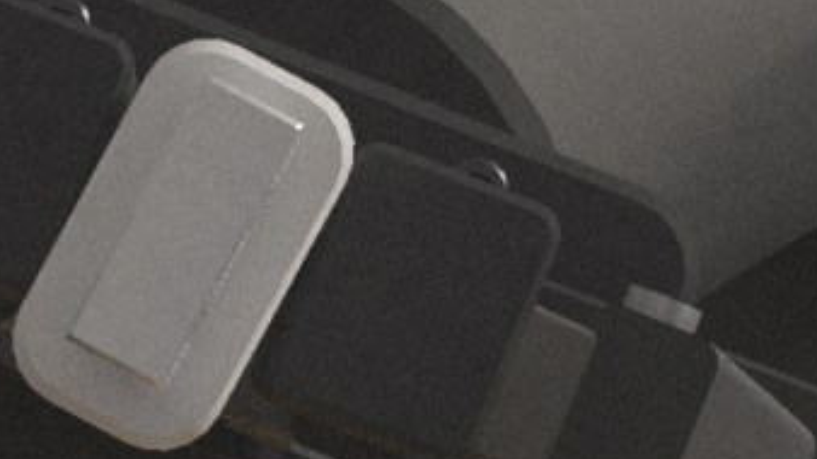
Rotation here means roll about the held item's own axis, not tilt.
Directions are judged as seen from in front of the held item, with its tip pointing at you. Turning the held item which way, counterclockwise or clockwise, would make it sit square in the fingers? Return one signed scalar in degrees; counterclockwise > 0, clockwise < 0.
7
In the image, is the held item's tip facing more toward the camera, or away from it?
Toward
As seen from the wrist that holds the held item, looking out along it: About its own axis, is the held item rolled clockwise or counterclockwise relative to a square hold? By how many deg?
Counterclockwise, 7 degrees
